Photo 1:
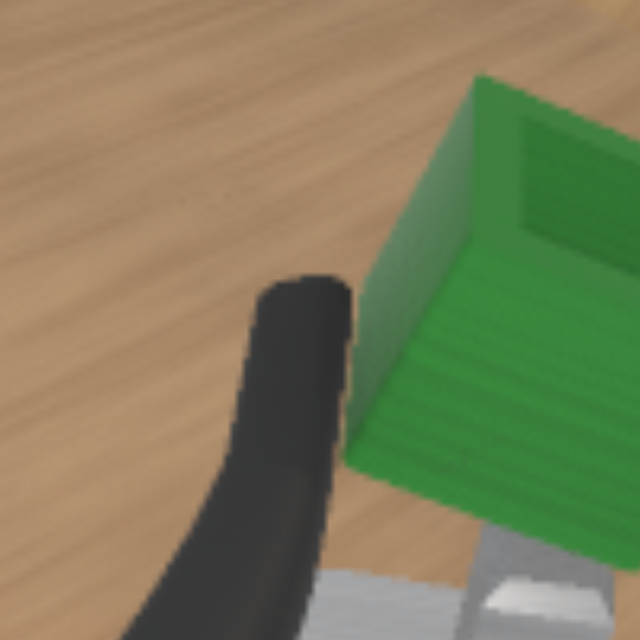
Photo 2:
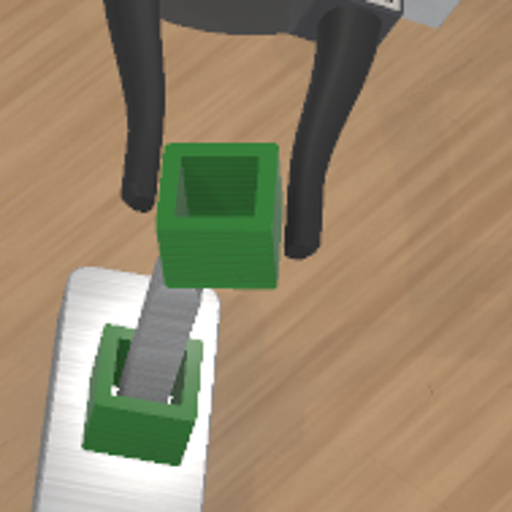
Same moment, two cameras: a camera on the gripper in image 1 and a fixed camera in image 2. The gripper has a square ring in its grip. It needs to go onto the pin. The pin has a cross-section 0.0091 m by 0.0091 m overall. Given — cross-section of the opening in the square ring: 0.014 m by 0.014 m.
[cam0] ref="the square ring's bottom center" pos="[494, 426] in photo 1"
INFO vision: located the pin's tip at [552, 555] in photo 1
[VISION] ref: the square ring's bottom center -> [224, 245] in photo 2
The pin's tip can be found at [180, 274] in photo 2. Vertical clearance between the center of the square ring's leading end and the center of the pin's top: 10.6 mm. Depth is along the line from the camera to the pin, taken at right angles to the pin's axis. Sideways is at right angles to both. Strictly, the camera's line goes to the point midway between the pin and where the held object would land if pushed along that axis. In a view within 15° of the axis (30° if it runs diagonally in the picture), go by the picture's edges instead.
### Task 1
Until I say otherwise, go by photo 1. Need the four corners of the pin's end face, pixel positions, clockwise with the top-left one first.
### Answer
[510, 521], [594, 533], [596, 590], [509, 577]

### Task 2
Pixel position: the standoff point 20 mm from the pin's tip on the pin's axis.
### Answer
[618, 322]

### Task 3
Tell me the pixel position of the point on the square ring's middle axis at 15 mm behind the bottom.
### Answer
[600, 252]

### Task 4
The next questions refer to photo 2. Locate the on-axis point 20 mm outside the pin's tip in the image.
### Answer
[200, 212]

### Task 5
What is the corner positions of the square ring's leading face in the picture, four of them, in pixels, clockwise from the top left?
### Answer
[172, 203], [284, 203], [277, 290], [163, 288]

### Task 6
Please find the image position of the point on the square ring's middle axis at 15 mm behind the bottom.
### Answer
[218, 197]

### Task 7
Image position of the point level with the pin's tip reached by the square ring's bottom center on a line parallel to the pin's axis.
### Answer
[213, 278]

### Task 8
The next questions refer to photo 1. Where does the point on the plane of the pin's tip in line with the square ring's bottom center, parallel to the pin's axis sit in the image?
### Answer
[464, 545]

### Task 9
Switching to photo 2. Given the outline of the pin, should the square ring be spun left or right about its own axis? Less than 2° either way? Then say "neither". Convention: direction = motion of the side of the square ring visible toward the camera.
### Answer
neither

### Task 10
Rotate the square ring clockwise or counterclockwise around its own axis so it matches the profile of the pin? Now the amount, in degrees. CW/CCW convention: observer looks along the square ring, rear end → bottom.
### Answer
0°

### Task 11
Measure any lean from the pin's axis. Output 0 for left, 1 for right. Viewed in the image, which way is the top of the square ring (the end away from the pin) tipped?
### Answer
0

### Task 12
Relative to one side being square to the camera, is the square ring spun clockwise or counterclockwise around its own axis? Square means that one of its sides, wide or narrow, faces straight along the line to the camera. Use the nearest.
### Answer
Clockwise

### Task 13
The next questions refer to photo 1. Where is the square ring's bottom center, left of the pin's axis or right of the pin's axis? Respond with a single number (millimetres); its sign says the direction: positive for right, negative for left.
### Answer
-6

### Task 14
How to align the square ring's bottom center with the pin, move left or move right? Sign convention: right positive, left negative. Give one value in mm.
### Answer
6
